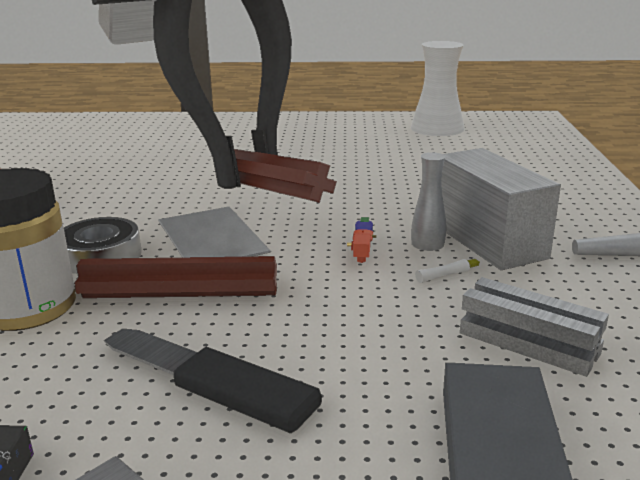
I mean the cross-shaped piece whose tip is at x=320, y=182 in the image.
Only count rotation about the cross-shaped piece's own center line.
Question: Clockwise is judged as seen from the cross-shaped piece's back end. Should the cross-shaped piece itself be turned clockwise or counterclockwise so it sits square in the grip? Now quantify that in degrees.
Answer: clockwise, 27°
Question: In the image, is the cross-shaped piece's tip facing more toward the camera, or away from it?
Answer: toward
